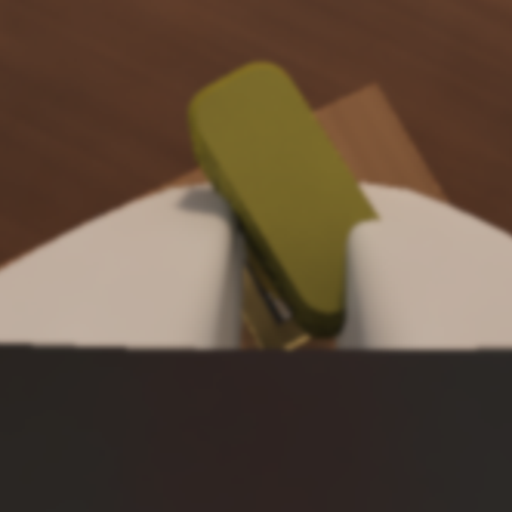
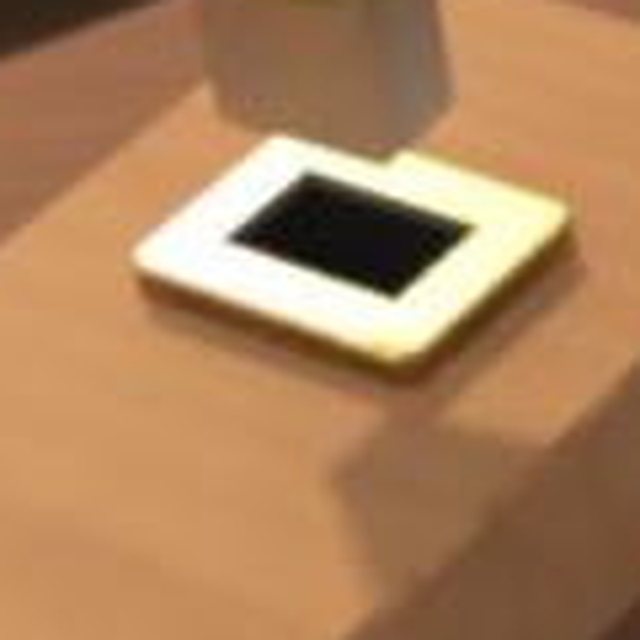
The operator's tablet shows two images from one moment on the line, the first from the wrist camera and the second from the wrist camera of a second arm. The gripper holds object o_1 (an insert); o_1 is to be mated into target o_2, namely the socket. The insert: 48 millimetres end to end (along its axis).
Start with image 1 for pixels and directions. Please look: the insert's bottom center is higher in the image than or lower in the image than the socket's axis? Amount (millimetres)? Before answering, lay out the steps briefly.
Bottom at (283, 273), socket at (281, 273)
Gap along the axis ≈ 9.4 mm
Pushed straight in, it lands at (281, 287)
Its miss has a component of 13.6 px down in the image
Scale that way ≈ 6.55 px/mm
Offset = 13.6 / 6.55 = 2.1 mm
Answer: 2.1 mm lower

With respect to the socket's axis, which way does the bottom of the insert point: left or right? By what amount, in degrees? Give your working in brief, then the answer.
Bottom at (283, 273)
30 mm back along its center line: (290, 226)
If it were straight, that would be at (293, 215)
The difference has a component of 3.7 px left
At about 8.83 px/mm, that's 3.7 / 8.83 = 0.4 mm
Its back end leans asin(0.4 / 30) = 1° that way, so its bottom points right
Answer: 1 degree right

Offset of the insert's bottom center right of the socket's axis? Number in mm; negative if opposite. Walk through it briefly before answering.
Bottom at (283, 273), socket at (281, 273)
Gap along the axis ≈ 9.4 mm
Pushed straight in, it lands at (281, 287)
Its miss has a component of 0.4 px left
Scale that way ≈ 6.72 px/mm
Offset = 0.4 / 6.72 = 0.1 mm
Answer: -0.1

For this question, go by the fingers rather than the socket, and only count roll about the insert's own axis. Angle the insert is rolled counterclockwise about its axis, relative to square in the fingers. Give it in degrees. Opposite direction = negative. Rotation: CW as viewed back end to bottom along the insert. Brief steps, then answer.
Across its bottom, its midline runs from (264, 285) to (303, 261)
Square in the fingers, that would run from (260, 273) to (306, 273)
So it's rolled about 32° counterclockwise
Answer: 32

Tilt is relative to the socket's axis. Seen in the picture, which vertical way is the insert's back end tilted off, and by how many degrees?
Down, 2°
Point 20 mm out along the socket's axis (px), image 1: (287, 240)
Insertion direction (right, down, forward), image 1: [-0.04, 0.35, 0.94]
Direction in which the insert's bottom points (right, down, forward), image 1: [-0.03, 0.31, 0.95]
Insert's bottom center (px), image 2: (337, 115)
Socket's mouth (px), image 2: (350, 233)
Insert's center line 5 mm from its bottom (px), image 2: (323, 41)
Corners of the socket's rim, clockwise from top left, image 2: (230, 239), (308, 173), (471, 228), (393, 295)
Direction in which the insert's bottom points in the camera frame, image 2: [0.08, 0.72, 0.69]
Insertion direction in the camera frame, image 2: [0.09, 0.75, 0.65]
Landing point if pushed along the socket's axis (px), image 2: (363, 251)
